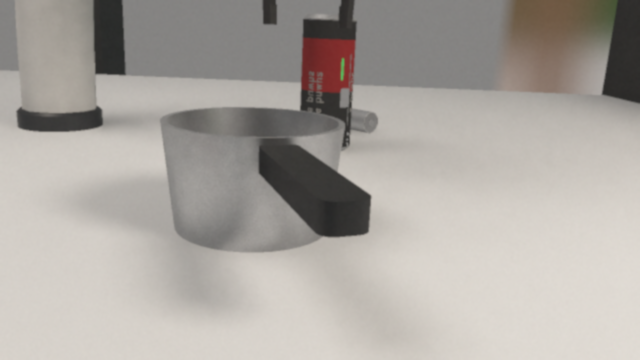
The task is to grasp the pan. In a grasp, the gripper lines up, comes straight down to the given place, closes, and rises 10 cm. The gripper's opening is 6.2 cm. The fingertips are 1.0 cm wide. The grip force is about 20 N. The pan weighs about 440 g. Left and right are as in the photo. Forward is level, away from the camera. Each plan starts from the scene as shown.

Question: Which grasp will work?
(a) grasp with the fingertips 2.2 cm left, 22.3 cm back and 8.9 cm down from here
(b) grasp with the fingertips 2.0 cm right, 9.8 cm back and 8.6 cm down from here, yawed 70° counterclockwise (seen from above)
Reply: (b)
